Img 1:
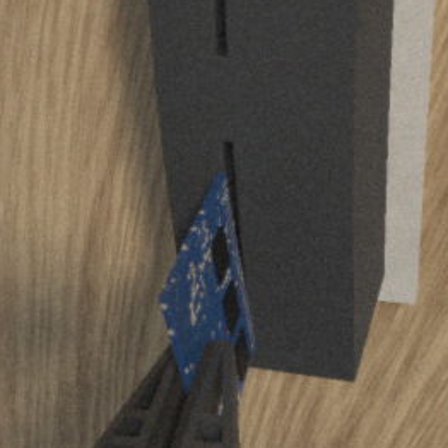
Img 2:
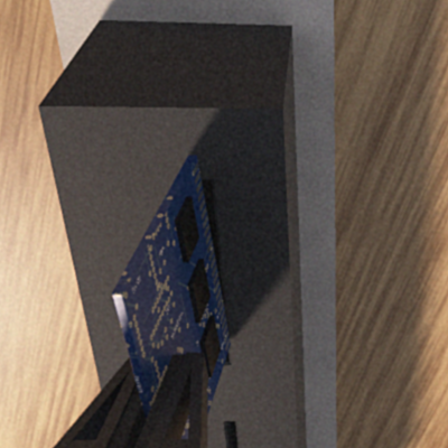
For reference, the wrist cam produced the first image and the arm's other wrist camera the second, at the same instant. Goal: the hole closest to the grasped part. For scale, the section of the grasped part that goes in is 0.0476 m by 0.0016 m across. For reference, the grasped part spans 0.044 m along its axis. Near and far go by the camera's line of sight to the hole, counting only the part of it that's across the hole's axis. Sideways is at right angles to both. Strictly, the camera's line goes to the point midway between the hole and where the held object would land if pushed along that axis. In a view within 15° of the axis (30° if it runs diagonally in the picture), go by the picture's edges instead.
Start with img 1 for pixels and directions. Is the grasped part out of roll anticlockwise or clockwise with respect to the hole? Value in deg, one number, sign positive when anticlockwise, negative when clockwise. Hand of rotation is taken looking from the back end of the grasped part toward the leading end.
4

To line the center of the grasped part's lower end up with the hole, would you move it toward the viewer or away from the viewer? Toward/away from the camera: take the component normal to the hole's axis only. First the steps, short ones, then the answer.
Img 1: leading end at (237, 263), hole at (234, 238)
Img 2: leading end at (211, 256), hole at (215, 279)
Let g be the gap along the axis, d the offset away from img 1's camera, and s the offset to the right in img 1
s ≈ 3.4 mm
In img 1 it looks 4.5 mm out along the axis: 0.63 g + 0.77 d - 0.01 s = 4.5
In img 2 it looks -4.6 mm out along the axis: 0.61 g - 0.76 d - 0.22 s = -4.6
Solving: g = 0.5 mm, d = 5.5 mm
=> Toward

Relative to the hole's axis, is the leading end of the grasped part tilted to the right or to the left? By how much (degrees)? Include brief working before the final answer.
Leading end at (237, 263)
20 mm back along its center line: (218, 318)
If it were straight, that would be at (208, 317)
The difference has a component of 9.3 px to the right
At about 4.73 px/mm, that's 9.3 / 4.73 = 2.0 mm
Its back end leans asin(2.0 / 20) = 6° that way, so its leading end points to the left
=> Left, 6°
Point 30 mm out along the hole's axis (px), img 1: (186, 321)
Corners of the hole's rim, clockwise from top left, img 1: (221, 142), (231, 143), (248, 321), (240, 320)
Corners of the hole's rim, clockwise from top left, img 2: (199, 181), (211, 181), (229, 363), (219, 363)
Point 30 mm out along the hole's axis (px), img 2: (196, 379)
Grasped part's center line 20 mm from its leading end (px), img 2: (186, 317)
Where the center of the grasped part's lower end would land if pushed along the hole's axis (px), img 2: (211, 254)
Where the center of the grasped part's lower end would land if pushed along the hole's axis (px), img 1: (238, 261)

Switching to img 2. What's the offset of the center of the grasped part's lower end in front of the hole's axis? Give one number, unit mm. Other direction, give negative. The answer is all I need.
6.2

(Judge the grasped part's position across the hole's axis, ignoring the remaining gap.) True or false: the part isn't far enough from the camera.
True
